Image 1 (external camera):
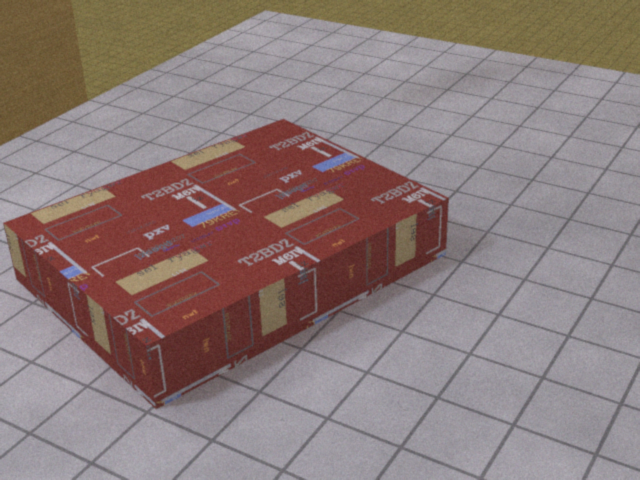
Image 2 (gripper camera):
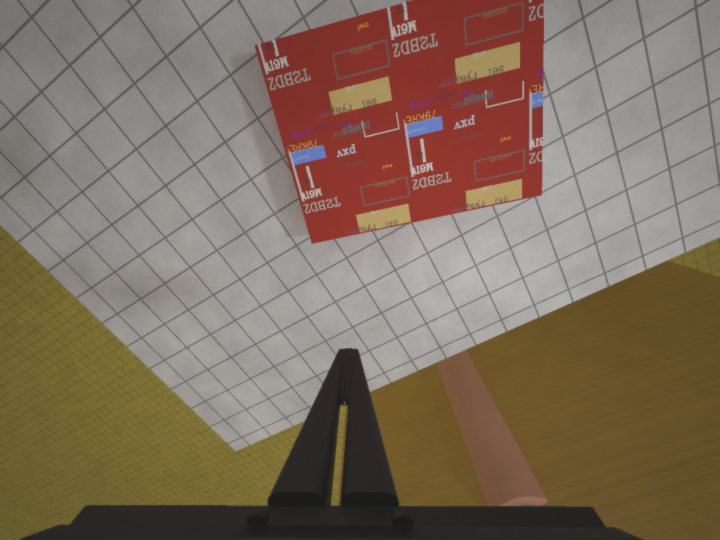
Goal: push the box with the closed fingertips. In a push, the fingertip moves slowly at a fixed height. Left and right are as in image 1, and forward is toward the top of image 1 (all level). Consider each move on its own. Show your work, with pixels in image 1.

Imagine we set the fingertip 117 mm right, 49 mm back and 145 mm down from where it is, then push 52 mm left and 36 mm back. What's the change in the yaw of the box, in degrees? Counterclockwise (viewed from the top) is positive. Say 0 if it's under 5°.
Center of mass: (230, 238)
Path: (400, 189) to (315, 221)
Looking along the push, its line passes 3 mm right of the center of mass.
That leaves almost no lever to turn it.
Answer: 0

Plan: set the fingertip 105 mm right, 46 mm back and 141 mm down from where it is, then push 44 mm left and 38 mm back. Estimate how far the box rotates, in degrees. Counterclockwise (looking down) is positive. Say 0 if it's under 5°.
Center of mass: (230, 238)
Path: (380, 182) to (308, 215)
Looking along the push, its line passes 1 mm left of the center of mass.
That leaves almost no lever to turn it.
Answer: 0

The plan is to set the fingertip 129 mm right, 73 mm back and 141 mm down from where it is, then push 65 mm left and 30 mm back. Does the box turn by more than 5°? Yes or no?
Center of mass: (230, 238)
Path: (423, 202) to (313, 231)
Looking along the push, its line passes 4 mm left of the center of mass.
That leaves almost no lever to turn it.
Answer: No
